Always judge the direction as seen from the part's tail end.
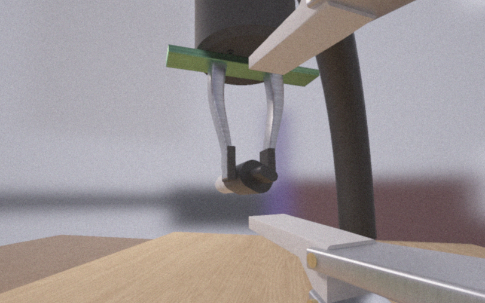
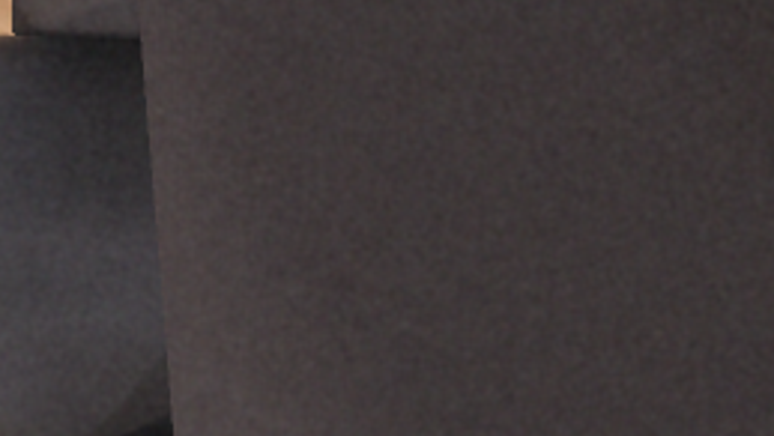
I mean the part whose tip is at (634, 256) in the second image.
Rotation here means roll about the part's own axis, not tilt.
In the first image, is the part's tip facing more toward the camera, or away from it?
toward

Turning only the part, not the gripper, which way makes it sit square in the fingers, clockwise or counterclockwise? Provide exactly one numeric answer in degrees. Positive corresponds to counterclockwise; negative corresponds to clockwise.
-28
